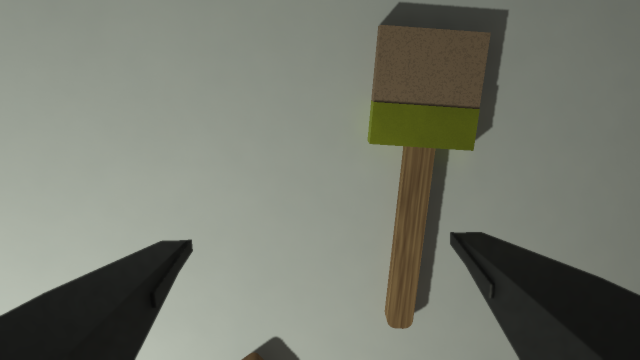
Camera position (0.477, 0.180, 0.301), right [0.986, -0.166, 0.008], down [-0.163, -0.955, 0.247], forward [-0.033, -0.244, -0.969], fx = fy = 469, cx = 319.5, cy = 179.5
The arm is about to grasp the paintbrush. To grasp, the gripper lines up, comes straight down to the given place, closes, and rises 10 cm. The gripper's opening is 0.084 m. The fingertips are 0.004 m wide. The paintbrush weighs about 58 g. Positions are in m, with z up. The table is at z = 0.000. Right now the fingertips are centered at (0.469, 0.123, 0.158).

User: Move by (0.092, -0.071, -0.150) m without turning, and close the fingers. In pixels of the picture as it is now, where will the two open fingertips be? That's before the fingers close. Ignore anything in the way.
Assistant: (409, 235) and (535, 232)

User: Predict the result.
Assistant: A finger hits the paintbrush on the way in.

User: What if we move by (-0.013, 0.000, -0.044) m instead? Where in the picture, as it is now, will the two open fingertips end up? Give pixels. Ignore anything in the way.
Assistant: (189, 209) and (389, 204)

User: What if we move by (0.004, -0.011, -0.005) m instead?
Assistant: (214, 266) and (459, 259)

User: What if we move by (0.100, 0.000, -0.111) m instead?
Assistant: (421, 139) and (574, 134)

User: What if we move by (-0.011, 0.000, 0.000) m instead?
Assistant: (158, 250) and (415, 243)

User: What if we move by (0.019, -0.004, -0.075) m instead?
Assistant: (272, 187) and (446, 182)

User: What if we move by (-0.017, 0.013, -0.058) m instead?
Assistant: (180, 174) and (371, 169)

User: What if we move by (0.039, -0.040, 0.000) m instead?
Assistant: (330, 333) and (574, 326)

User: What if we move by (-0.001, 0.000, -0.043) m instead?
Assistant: (217, 205) and (419, 199)
